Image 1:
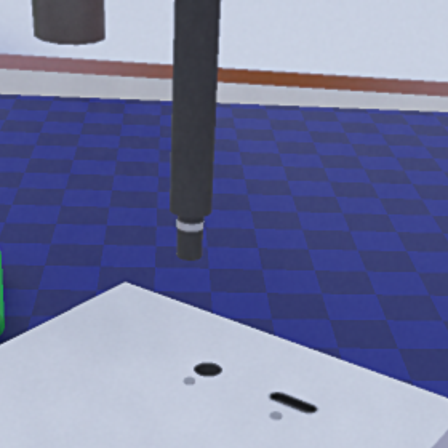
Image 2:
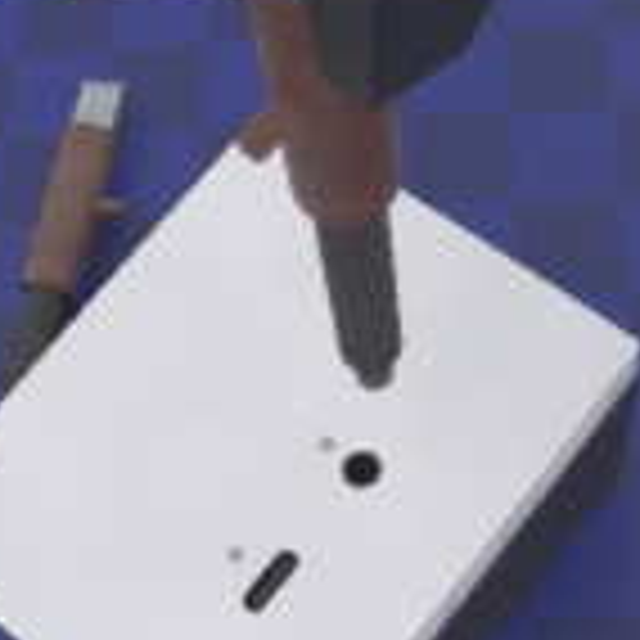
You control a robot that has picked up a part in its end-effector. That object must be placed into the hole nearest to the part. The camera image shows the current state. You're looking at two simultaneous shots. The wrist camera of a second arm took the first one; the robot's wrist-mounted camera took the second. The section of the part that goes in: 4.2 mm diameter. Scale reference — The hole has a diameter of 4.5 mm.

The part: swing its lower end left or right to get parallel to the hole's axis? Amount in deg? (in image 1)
1° right
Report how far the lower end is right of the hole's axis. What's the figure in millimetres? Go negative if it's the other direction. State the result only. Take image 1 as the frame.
-3.6
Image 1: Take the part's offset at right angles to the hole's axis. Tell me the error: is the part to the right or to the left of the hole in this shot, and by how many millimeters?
To the left, 3.6 millimeters
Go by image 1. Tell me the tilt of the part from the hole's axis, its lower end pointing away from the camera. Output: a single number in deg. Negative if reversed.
-1
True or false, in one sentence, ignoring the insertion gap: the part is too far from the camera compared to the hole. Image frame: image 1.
True, it is too far from the camera.
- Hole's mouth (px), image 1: [208, 369]
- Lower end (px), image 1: [189, 255]
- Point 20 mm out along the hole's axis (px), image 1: [210, 263]
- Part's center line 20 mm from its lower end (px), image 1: [193, 135]
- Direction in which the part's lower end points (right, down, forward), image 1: [-0.08, 0.86, 0.50]
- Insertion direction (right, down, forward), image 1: [-0.07, 0.85, 0.52]
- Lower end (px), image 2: [374, 373]
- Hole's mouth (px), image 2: [361, 469]
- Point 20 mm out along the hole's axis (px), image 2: [346, 403]
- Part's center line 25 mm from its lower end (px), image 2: [359, 268]
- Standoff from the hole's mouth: 19.9 mm
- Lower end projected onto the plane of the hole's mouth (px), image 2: [387, 441]
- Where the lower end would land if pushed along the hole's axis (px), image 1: [187, 360]
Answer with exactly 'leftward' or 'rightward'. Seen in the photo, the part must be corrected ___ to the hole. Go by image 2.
leftward
